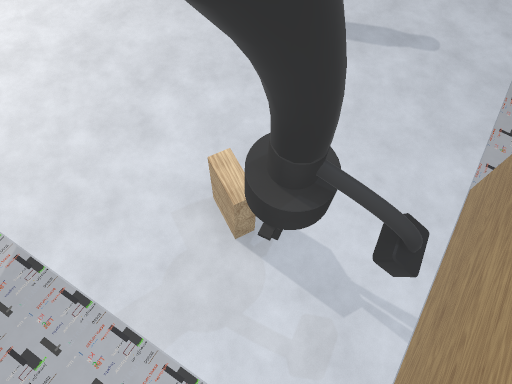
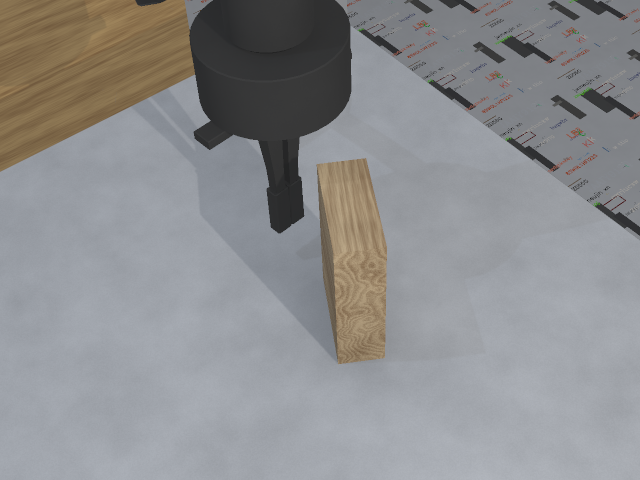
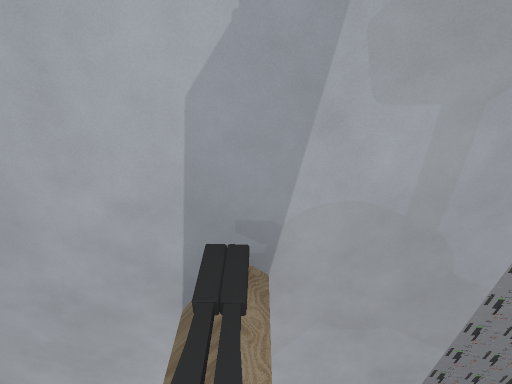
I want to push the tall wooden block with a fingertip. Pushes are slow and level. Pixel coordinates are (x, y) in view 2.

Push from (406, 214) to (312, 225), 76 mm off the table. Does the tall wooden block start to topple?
Yes.
